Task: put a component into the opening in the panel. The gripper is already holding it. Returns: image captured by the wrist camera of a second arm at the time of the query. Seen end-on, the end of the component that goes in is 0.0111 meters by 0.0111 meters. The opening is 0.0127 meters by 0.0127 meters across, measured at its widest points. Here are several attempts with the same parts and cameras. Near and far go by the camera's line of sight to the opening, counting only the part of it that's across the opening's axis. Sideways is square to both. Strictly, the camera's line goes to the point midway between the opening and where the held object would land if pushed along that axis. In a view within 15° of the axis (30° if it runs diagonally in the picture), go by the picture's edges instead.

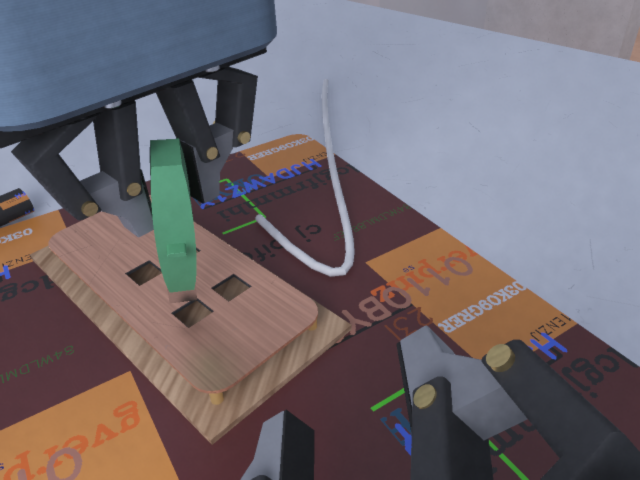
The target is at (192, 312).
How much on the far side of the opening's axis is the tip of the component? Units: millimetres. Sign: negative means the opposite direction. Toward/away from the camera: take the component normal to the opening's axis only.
1.7
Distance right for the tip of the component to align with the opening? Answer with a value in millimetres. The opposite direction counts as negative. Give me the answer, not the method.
1.8
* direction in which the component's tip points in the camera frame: [-0.10, 0.72, 0.69]
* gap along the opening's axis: 11.0 mm

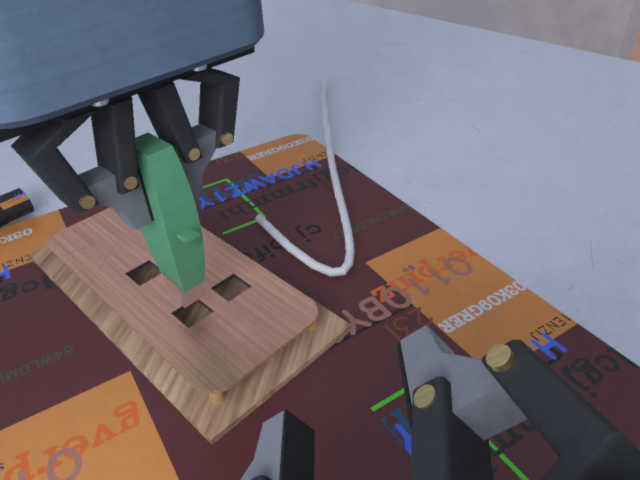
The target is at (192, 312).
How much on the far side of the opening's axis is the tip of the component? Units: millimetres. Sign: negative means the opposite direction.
0.0
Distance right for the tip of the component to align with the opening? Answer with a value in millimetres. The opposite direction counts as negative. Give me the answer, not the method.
0.0
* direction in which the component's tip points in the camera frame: [0.05, 0.79, 0.61]
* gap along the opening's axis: 9.8 mm

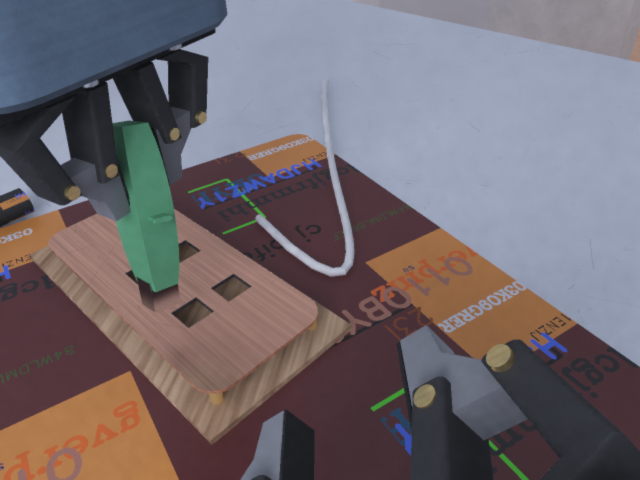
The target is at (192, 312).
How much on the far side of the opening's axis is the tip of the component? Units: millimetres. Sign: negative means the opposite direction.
-8.1
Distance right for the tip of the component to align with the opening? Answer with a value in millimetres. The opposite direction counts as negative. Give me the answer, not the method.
10.8
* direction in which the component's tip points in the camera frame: [0.08, 0.93, 0.35]
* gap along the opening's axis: 16.4 mm

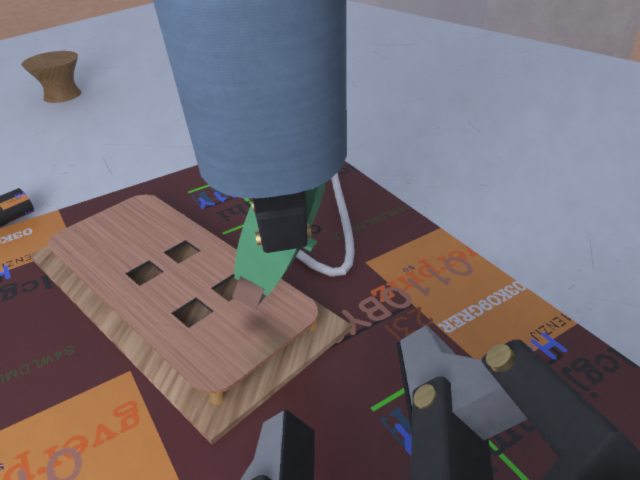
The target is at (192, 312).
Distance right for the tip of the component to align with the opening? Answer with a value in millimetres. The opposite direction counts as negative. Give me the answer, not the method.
-24.6
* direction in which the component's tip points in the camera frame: [-0.35, 0.75, 0.55]
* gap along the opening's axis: 7.9 mm

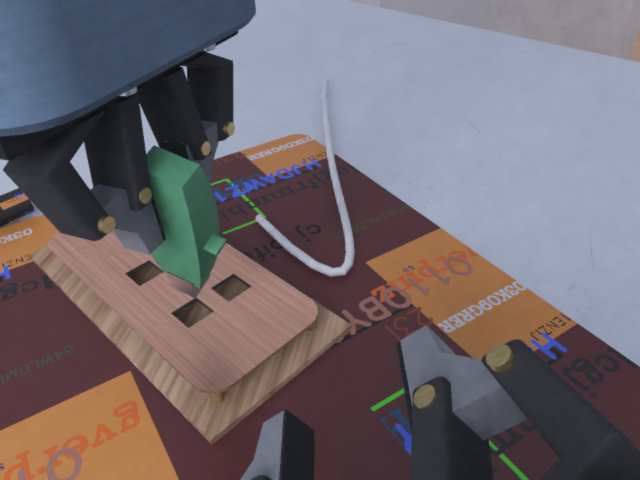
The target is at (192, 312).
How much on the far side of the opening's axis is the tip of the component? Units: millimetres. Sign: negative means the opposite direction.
-8.0
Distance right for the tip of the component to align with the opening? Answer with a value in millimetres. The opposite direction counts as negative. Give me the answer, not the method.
-2.4
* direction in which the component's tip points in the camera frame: [-0.11, 0.53, 0.84]
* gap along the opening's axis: 23.3 mm
